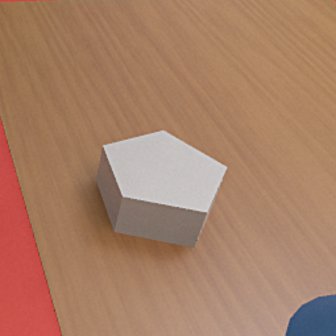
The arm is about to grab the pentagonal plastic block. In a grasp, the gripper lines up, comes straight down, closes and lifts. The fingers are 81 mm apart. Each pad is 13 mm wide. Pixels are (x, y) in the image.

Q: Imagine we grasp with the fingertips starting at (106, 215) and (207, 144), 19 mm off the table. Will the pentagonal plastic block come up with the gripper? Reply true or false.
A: true
